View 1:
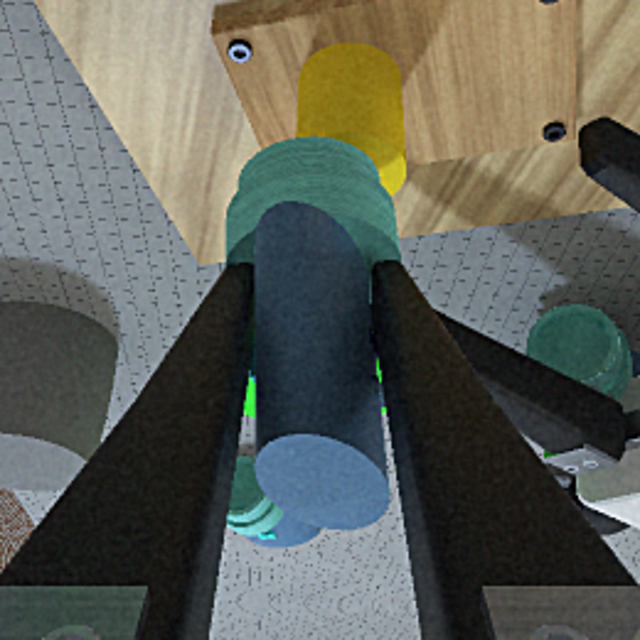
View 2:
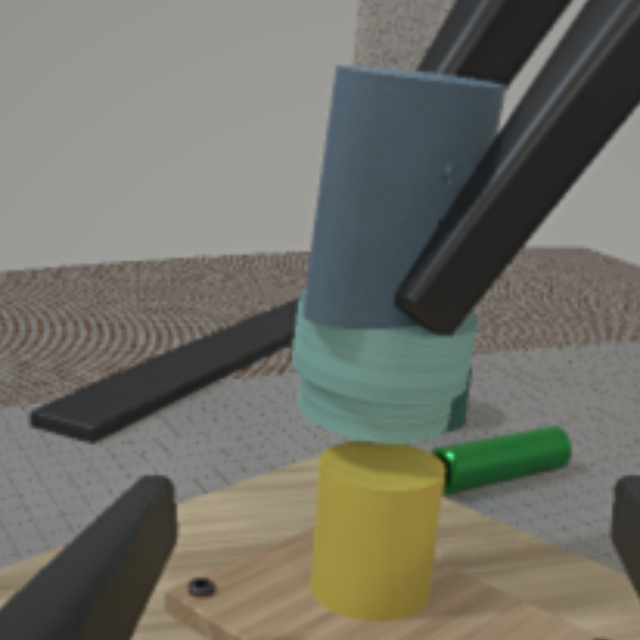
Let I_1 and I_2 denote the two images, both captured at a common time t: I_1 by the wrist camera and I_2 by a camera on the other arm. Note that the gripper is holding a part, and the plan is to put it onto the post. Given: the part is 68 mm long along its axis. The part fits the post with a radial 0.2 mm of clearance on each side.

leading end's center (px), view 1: (308, 187)
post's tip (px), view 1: (350, 172)
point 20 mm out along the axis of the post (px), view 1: (350, 243)
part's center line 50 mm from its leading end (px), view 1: (320, 391)
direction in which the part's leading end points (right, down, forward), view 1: [-0.05, -0.81, 0.58]
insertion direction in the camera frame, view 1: [0.02, -0.83, 0.56]
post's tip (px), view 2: (382, 463)
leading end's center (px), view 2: (372, 412)
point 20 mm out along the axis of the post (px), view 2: (391, 368)
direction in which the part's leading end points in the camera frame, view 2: [-0.15, 0.87, 0.46]
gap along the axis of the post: 7.3 mm
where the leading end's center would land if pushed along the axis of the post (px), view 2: (369, 445)
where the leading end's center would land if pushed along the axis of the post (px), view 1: (309, 162)
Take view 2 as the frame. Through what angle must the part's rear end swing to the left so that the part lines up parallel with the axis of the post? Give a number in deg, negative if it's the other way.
3
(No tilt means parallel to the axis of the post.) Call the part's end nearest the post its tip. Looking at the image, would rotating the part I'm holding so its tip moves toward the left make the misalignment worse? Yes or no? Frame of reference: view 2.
Yes
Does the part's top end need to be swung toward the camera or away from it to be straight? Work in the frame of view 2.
The top end needs to be swung away from the camera.
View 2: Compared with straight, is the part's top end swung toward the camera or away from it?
The top end is swung toward the camera.
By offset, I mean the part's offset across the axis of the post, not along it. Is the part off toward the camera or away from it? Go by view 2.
away
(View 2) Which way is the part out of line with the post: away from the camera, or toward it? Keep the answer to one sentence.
It is out of line away from the camera.
